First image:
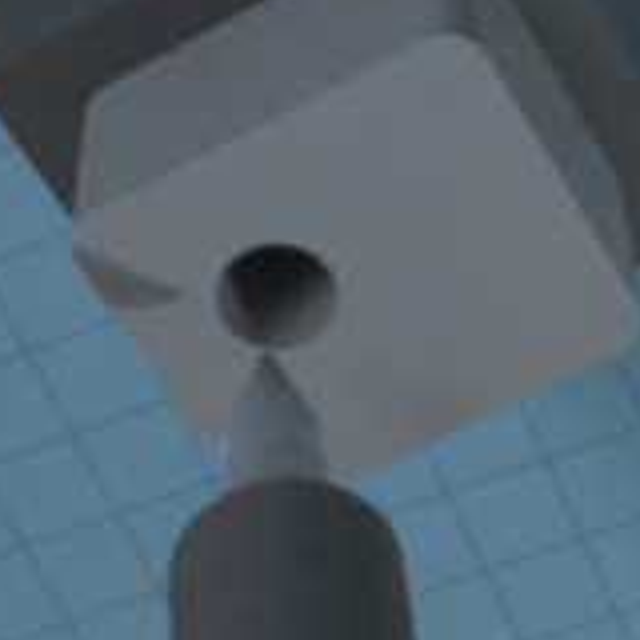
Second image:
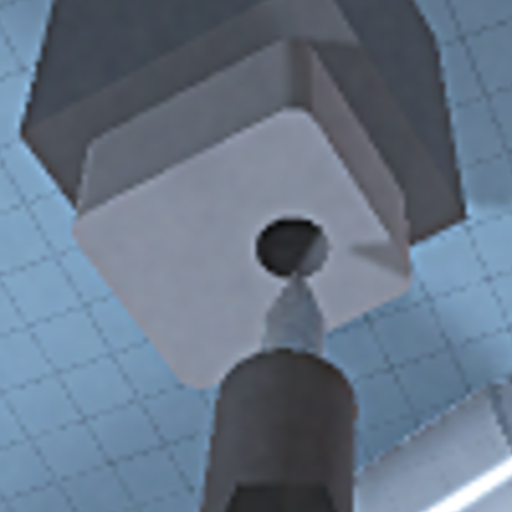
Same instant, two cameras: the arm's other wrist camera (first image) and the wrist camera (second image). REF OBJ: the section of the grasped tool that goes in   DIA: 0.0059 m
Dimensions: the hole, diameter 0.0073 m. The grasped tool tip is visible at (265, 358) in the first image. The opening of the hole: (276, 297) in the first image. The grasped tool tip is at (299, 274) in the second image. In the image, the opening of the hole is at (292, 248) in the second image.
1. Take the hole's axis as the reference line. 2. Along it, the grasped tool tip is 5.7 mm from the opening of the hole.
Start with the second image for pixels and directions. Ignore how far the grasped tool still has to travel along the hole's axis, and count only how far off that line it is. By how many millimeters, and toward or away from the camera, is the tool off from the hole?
0.6 mm toward the camera.
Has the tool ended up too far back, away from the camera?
No
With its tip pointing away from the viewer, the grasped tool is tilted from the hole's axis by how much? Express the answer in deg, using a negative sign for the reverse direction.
0
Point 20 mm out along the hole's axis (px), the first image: (274, 493)
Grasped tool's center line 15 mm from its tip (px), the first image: (279, 508)
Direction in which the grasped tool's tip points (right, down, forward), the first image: [-0.06, -0.54, 0.84]
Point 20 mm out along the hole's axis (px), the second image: (293, 365)
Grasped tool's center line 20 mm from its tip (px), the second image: (287, 399)
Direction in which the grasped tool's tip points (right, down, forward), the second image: [0.06, -0.56, 0.83]
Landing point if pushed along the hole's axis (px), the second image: (298, 243)
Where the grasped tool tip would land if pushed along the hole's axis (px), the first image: (266, 305)
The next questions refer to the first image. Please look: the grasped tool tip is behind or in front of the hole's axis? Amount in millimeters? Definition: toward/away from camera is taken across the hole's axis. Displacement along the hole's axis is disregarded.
0.6 mm behind
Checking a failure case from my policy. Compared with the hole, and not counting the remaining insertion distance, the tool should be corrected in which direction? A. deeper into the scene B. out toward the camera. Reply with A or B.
B
